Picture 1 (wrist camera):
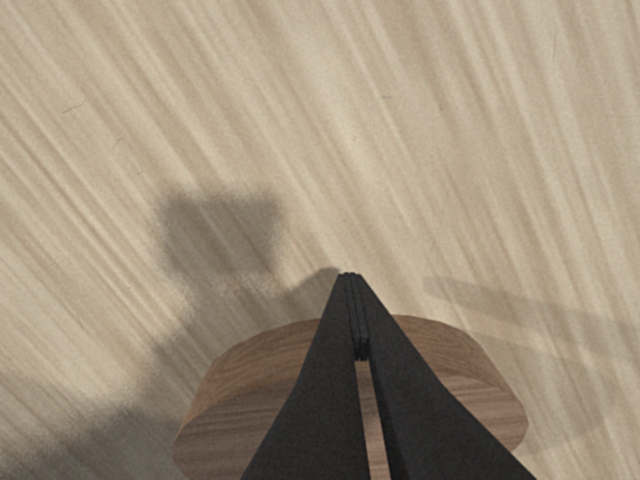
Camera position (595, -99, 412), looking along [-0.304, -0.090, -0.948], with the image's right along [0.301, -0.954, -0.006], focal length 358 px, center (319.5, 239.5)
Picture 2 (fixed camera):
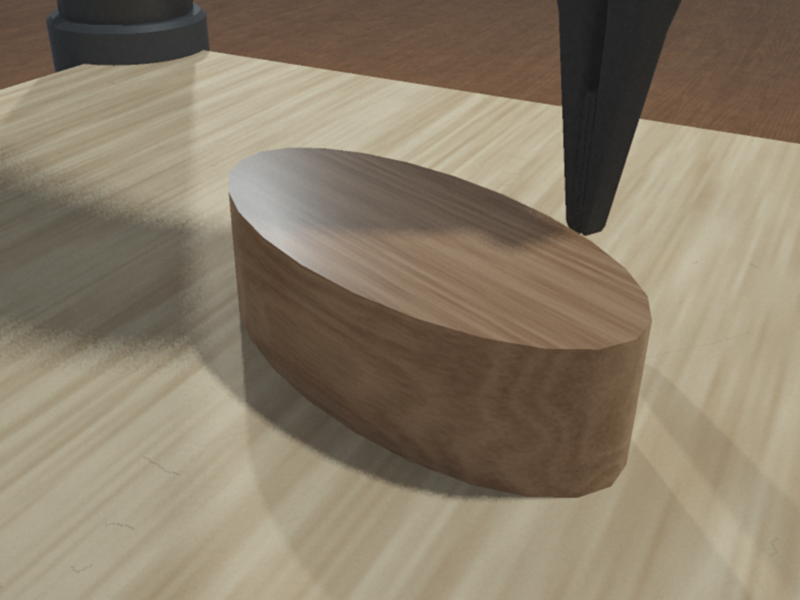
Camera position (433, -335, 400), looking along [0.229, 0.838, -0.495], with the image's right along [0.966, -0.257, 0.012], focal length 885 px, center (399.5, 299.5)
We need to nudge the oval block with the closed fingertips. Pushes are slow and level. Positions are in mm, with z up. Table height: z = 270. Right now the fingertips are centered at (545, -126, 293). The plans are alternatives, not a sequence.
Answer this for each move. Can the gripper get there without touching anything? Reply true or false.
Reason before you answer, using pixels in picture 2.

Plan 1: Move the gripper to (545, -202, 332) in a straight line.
Path of the gripper's tip: (584, 229) to (779, 209)
Height above the table: 23 mm to 62 mm
Nothing is in the way.
Answer: true

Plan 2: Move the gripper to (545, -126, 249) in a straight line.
Path of the gripper's tip: (584, 229) to (568, 356)
Height above the table: 23 mm to -21 mm
After 23 mm, a finger hits the table at (589, 298).
Answer: false

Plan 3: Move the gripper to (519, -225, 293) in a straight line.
Path of the gripper's tip: (584, 229) to (687, 464)
Height above the table: 23 mm to 23 mm
After 43 mm, a finger hits the oval block at (594, 243).
Answer: false

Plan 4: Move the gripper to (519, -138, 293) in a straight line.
Path of the gripper's tip: (584, 229) to (513, 257)
Height above the table: 23 mm to 23 mm
After 23 mm, a finger hits the oval block at (535, 210).
Answer: false
